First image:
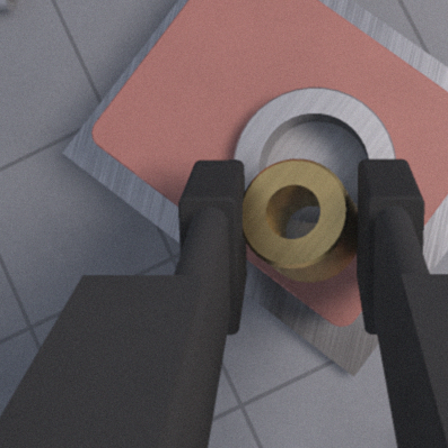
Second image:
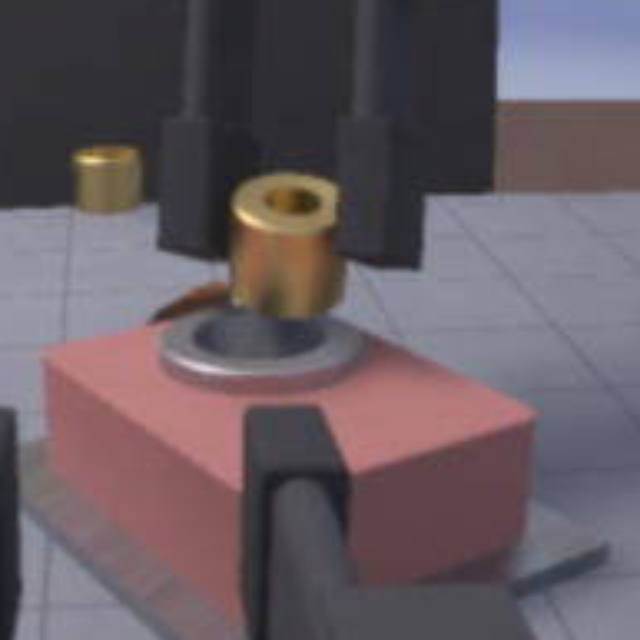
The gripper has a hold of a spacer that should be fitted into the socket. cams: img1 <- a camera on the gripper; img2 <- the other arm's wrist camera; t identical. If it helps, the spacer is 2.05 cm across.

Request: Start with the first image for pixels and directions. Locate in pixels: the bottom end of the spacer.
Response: (310, 231)

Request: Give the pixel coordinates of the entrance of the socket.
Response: (314, 167)

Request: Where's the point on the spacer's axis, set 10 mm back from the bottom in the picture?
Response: (300, 219)

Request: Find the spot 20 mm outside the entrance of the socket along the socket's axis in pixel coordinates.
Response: (308, 159)

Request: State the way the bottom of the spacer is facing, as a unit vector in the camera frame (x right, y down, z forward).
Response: [0.21, 0.30, 0.93]

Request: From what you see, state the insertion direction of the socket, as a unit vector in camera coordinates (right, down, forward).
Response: [0.07, 0.10, 0.99]

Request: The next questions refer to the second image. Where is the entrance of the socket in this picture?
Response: (259, 335)

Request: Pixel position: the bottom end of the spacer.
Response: (286, 286)

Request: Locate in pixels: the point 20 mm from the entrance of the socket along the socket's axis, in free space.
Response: (258, 219)

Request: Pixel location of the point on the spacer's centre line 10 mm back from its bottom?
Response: (290, 236)

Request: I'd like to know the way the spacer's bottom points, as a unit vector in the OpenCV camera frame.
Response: [0.00, 0.81, 0.59]

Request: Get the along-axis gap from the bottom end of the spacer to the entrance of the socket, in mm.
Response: 5

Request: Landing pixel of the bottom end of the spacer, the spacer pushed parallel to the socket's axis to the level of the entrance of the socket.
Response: (286, 312)

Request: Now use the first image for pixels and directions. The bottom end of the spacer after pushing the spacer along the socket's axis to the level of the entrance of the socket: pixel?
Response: (312, 231)

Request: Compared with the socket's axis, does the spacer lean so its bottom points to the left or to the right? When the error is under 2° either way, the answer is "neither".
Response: right

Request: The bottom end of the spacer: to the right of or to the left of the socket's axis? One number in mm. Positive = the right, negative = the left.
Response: 0

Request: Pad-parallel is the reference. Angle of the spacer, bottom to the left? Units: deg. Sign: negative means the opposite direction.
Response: -12

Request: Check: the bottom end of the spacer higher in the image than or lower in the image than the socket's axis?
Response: lower

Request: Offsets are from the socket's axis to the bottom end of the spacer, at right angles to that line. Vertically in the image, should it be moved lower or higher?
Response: Higher

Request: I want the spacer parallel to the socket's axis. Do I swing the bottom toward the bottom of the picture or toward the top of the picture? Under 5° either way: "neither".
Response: up
